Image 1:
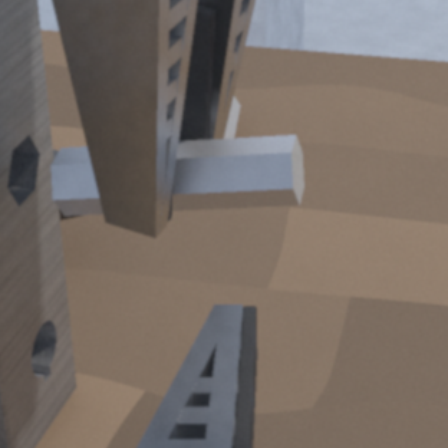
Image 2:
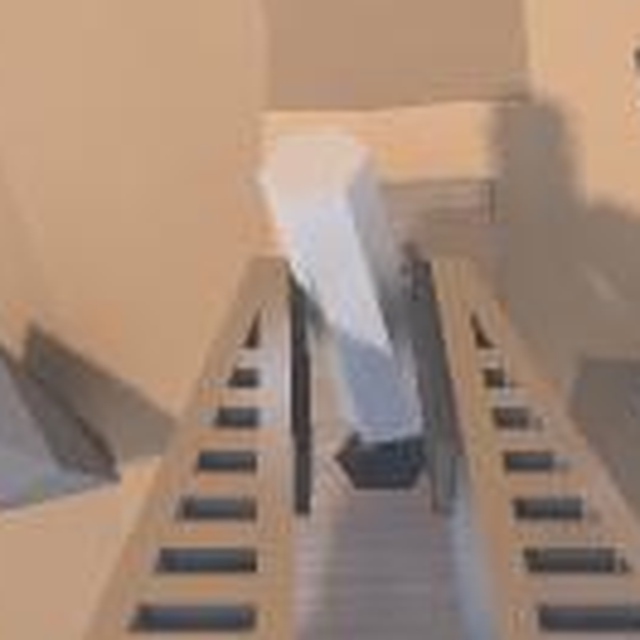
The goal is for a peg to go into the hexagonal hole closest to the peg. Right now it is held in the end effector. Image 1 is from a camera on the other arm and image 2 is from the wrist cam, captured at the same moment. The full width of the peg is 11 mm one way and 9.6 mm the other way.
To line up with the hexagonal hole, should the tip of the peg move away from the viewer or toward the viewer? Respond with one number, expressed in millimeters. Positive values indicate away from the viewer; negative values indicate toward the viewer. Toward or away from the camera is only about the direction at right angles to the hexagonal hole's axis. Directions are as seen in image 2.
0
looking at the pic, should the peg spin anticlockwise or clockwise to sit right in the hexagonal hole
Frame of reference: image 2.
clockwise
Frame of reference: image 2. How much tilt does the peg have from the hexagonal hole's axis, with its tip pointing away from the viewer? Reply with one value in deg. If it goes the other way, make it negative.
7
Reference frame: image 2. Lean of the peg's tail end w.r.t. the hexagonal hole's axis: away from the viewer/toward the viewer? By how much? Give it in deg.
Toward, 7 degrees
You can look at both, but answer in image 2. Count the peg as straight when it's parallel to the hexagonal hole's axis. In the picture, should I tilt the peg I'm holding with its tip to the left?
Yes
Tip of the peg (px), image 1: (62, 181)
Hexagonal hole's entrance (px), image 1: (24, 170)
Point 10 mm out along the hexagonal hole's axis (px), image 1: (80, 178)
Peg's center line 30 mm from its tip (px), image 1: (243, 172)
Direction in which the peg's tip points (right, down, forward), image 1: [-0.98, 0.05, 0.18]
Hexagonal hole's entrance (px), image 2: (385, 455)
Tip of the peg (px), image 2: (389, 406)
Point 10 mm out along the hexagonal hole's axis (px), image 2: (379, 392)
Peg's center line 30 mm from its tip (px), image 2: (332, 224)
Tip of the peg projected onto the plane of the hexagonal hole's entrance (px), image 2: (393, 451)
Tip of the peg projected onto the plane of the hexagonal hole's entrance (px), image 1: (21, 176)
